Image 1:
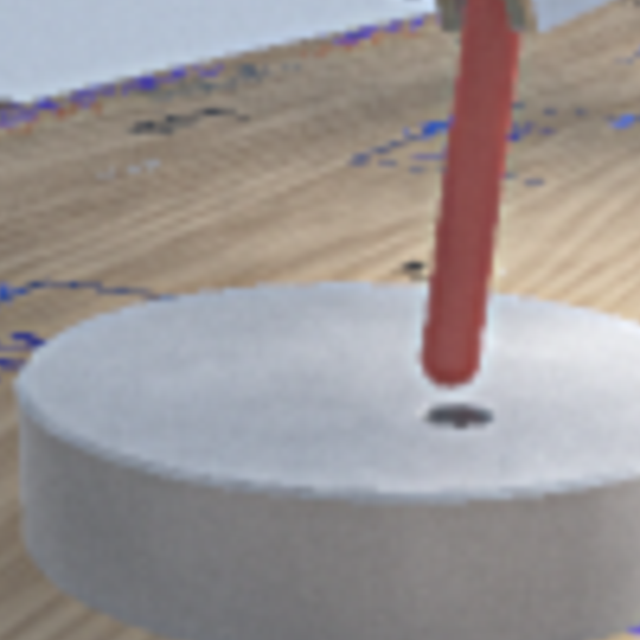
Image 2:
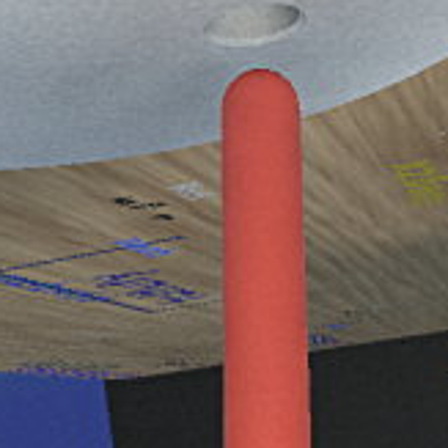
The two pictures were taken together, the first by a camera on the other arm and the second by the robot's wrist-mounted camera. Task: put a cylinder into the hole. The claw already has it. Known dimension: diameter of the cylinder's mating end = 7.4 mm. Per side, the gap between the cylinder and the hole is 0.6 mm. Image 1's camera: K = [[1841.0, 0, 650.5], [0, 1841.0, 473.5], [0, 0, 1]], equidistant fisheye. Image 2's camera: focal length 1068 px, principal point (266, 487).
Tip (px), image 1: (446, 388)
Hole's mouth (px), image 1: (455, 415)
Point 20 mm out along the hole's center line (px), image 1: (463, 255)
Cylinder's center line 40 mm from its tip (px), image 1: (488, 62)
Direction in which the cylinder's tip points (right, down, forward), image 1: [-0.12, 0.99, 0.03]
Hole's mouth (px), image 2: (254, 25)
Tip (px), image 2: (259, 76)
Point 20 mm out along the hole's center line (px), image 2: (282, 243)
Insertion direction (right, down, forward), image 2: [-0.13, -0.99, -0.04]
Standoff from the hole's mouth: 4 mm
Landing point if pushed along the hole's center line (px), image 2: (254, 35)
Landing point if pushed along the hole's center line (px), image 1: (445, 419)

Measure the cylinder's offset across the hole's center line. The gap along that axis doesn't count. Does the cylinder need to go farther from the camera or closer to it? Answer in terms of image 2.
Closer to the camera, by 2 mm.

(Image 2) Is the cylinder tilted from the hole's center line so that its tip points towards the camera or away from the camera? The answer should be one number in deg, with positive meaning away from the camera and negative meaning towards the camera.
17

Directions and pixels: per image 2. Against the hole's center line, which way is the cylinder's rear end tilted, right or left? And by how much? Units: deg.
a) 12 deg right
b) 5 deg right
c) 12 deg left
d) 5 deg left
d

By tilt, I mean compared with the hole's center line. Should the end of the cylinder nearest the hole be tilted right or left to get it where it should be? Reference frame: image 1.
right

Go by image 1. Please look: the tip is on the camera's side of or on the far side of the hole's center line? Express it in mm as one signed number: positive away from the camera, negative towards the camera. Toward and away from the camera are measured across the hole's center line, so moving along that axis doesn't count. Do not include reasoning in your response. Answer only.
-2

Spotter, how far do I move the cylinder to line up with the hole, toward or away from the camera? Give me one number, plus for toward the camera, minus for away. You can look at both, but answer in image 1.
-2 mm
